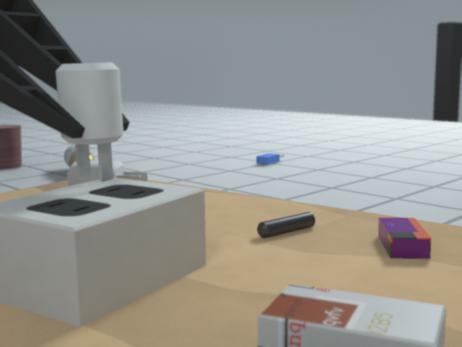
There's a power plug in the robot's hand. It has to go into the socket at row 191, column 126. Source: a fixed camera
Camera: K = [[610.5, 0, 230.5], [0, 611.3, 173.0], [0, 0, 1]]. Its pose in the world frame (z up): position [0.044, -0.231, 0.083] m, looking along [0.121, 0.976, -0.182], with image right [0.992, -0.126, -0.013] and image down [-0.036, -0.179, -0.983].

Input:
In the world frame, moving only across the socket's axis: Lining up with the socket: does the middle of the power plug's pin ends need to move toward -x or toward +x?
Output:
+x

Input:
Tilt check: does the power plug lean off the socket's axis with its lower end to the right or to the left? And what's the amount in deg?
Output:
right, 1 degree

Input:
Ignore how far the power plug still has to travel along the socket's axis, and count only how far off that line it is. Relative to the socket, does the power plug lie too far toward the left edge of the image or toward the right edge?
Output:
It lies too far toward the left edge.

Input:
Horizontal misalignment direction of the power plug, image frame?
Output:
left

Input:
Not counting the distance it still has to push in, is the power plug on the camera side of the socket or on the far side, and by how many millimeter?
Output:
On the far side, 13 mm.

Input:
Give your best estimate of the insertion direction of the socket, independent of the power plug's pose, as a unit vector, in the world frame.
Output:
[0.00, 0.00, -1.00]

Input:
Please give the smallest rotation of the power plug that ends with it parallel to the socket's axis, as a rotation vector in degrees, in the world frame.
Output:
[1, 1, 0]

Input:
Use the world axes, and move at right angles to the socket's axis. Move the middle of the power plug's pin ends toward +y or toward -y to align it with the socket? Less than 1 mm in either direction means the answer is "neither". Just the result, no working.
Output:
-y

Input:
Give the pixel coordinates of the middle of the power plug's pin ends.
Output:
(95,179)

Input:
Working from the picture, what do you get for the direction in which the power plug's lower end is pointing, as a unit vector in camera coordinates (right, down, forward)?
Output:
[0.03, 0.98, 0.17]

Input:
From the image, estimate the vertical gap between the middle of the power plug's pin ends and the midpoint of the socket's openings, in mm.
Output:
3 mm

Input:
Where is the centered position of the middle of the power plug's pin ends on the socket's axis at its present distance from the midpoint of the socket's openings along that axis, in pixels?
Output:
(126,184)

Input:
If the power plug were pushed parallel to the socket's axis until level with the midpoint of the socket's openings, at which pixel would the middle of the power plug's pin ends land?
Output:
(95,186)
